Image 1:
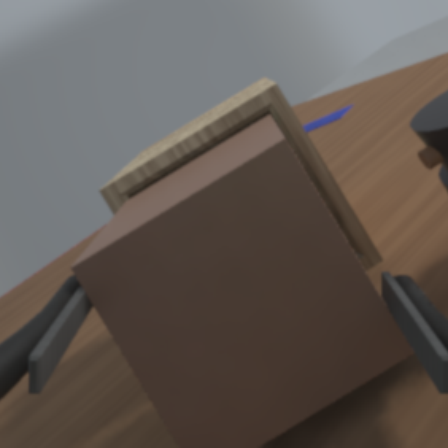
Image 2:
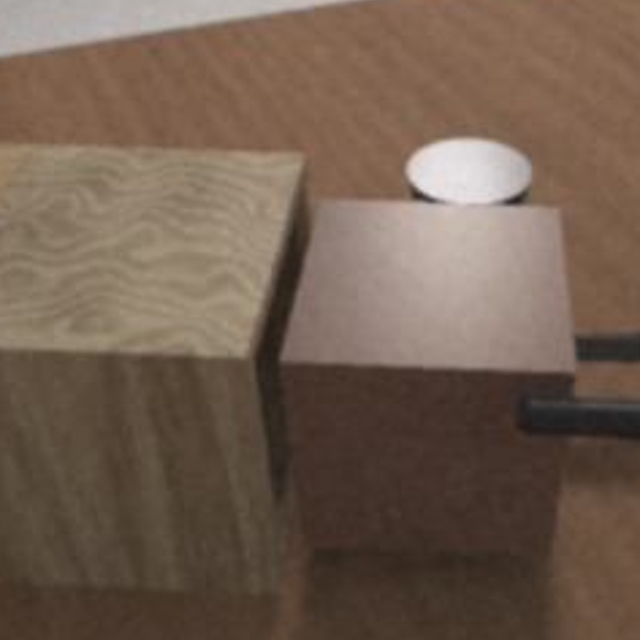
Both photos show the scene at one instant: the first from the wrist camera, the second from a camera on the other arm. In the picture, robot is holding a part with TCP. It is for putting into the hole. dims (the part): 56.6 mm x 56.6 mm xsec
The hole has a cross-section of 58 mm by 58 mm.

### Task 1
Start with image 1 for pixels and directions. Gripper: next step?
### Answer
It's lined up and straight, so slide it straight in.
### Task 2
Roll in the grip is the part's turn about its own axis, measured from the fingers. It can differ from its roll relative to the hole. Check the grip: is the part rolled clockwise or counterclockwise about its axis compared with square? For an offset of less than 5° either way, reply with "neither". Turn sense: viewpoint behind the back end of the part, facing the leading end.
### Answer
counterclockwise
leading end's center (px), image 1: (241, 229)
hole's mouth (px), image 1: (241, 225)
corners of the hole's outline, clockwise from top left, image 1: (126, 197), (269, 110), (356, 253), (213, 340)
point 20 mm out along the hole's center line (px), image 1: (241, 246)
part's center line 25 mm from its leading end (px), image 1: (242, 257)
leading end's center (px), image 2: (311, 369)
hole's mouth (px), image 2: (293, 369)
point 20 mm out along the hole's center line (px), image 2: (380, 372)
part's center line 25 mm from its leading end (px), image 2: (419, 373)
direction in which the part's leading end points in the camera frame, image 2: [-1.00, -0.04, 0.02]
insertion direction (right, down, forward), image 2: [-1.00, -0.04, 0.02]
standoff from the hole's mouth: 4.1 mm
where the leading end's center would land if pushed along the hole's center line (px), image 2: (293, 368)
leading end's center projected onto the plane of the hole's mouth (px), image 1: (241, 225)
